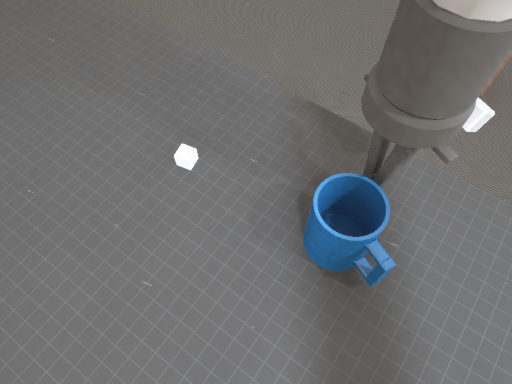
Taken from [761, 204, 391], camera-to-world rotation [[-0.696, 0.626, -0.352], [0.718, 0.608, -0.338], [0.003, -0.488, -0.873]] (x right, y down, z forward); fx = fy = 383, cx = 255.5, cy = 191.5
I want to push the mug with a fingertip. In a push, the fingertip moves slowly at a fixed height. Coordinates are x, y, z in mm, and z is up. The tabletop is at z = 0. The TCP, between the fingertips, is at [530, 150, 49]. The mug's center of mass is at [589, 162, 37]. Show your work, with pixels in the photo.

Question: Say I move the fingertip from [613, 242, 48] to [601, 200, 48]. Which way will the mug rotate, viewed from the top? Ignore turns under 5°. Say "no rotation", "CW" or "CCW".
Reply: Center of mass: [344, 231]
Path: [402, 302] to [372, 261]
Looking along the push, its line passes 1 mm left of the center of mass.
That leaves almost no lever to turn it.
Answer: no rotation
